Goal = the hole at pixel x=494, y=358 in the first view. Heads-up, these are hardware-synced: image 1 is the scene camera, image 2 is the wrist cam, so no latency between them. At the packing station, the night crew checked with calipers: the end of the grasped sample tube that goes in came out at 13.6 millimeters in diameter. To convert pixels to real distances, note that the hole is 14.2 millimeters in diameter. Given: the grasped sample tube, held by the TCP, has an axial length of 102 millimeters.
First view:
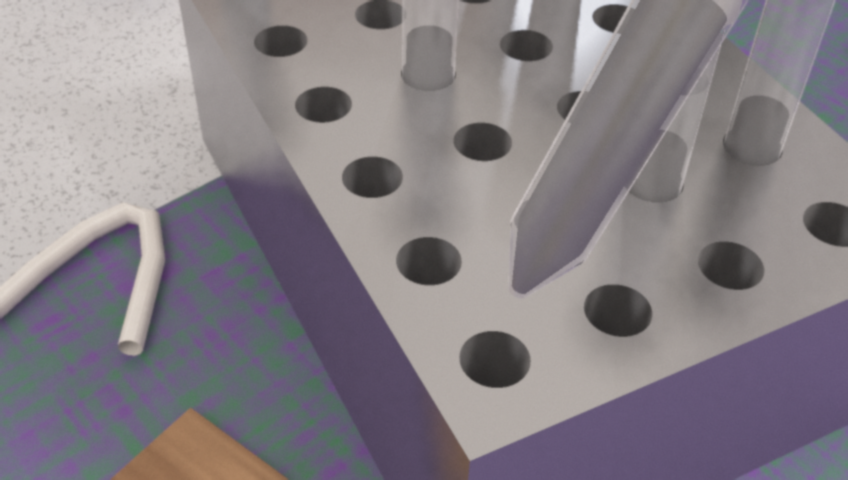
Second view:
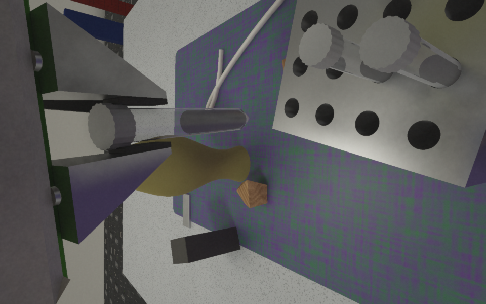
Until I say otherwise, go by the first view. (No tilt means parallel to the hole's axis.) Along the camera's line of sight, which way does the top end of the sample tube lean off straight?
Away from the camera

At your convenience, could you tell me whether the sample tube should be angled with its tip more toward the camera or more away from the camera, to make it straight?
Away

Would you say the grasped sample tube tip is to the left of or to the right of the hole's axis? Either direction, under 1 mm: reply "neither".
Right

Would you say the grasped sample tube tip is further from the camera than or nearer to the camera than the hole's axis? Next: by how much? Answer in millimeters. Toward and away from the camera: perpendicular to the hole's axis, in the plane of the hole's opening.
12.0 mm nearer

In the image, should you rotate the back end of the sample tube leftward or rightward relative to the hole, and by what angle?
Leftward, 19°

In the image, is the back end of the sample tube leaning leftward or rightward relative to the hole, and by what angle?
Rightward, 19°
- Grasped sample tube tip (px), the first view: (517, 291)
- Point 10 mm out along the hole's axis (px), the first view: (498, 327)
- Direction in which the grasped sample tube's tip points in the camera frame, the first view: [-0.36, 0.73, 0.58]
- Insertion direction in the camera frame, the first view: [-0.02, 0.69, 0.73]
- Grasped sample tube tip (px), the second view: (247, 118)
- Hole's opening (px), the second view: (291, 107)
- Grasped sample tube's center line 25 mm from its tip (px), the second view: (225, 119)
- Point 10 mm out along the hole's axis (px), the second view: (281, 106)
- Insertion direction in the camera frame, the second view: [0.79, 0.00, 0.61]
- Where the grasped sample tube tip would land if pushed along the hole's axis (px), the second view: (283, 122)
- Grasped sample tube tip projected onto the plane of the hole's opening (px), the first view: (502, 410)

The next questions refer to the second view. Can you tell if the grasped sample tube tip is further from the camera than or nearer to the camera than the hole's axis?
Further

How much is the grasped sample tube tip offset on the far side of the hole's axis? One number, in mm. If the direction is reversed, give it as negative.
+5.7

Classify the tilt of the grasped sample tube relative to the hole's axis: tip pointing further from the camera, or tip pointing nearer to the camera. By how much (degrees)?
21° further

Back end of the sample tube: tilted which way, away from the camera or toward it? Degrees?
Toward the camera, 21°
